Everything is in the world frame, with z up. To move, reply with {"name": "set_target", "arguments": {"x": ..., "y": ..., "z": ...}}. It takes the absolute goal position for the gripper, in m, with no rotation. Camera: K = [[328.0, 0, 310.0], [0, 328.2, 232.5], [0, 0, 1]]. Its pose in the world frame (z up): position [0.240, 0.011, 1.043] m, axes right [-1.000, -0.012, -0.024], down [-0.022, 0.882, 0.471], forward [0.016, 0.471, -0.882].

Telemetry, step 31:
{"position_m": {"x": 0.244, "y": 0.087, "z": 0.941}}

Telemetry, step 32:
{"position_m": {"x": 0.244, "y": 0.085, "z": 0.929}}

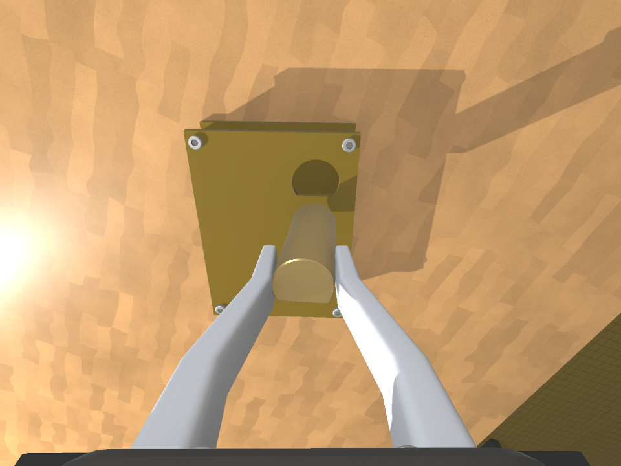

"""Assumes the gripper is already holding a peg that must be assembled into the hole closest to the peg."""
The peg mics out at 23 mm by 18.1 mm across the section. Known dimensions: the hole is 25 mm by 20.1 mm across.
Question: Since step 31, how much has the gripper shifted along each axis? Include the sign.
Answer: {"x": 0.000, "y": -0.002, "z": -0.012}
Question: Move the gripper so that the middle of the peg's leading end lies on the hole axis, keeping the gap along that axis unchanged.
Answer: {"name": "set_target", "arguments": {"x": 0.244, "y": 0.066, "z": 0.929}}
